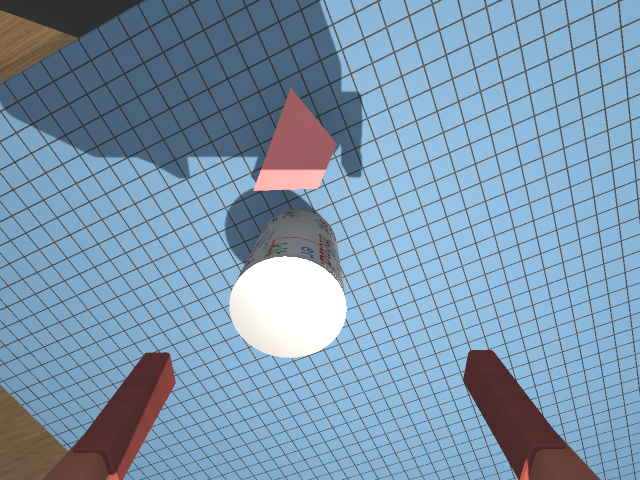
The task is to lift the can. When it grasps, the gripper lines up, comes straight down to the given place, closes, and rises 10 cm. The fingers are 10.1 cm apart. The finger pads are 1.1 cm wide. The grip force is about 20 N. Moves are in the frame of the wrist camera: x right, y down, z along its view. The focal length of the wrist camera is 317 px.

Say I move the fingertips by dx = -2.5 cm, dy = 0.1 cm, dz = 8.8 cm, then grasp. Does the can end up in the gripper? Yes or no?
No
